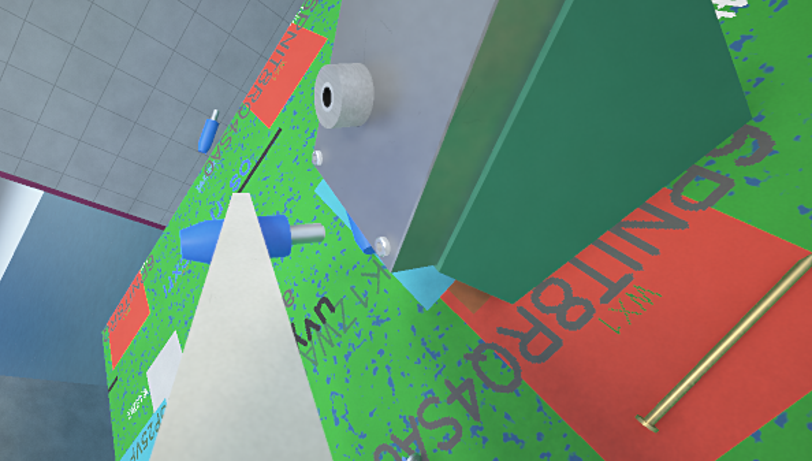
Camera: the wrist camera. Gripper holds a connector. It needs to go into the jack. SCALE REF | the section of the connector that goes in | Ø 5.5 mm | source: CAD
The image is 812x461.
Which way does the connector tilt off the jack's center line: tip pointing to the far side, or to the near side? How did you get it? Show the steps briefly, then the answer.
Tip at [322, 232]
30 mm back along its center line: [217, 241]
If it were straight, that would be at [218, 247]
The difference has a component of 1.7 px to the far side
At about 0.88 px/mm, that's 1.7 / 0.88 = 1.9 mm
Its tail end leans asin(1.9 / 30) = 4° that way, so its tip points to the near side
So: near side
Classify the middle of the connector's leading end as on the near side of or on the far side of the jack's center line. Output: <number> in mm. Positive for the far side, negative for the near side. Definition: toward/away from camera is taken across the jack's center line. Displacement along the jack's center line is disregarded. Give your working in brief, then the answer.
Tip at [322, 232], jack at [327, 97]
Gap along the axis ≈ 7.7 mm
Pushed straight in, it lands at [347, 228]
Its miss has a component of 8.4 px to the near side
Scale that way ≈ 1.6 px/mm
Offset = 8.4 / 1.6 = 5.2 mm
So: -5.2
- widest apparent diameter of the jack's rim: 21 px
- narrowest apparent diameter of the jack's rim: 9 px
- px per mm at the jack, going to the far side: 1.6
